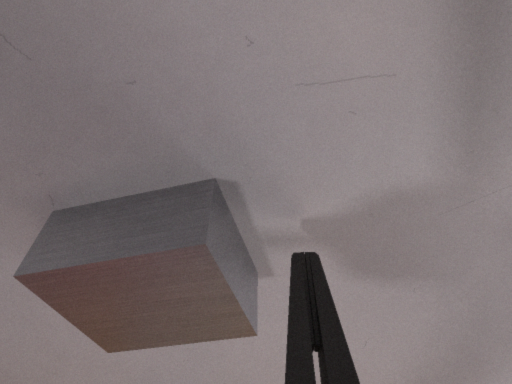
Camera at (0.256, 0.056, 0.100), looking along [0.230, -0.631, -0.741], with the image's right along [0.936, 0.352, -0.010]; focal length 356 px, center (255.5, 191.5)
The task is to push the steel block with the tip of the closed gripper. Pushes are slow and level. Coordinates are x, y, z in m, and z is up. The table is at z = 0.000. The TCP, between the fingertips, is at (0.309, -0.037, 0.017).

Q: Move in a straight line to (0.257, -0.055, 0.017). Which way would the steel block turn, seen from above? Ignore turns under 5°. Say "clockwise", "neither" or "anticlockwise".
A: anticlockwise

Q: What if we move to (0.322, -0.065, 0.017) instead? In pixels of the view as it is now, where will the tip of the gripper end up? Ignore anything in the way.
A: (303, 300)
